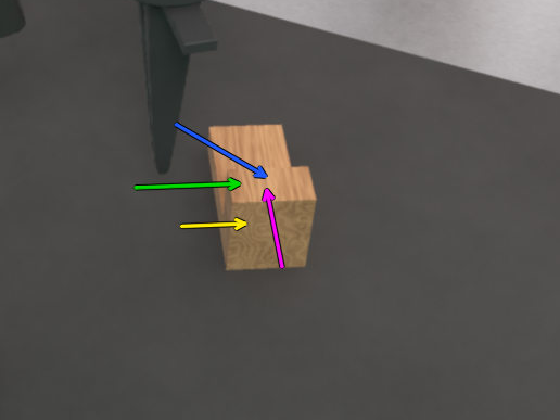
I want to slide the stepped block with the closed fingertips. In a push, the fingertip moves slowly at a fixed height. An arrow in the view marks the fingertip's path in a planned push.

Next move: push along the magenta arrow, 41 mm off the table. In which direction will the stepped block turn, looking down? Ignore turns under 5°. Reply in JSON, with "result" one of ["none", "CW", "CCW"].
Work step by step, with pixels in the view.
The push goes from (282, 266) to (266, 190).
In the view, it goes mostly up.
The center of mass is at (259, 198). Projected to the push's height, it's at (262, 167).
The push's line passes through the center of mass.
Pushing up, through the center of mass, slides it with almost no turn.
Answer: {"result": "none"}
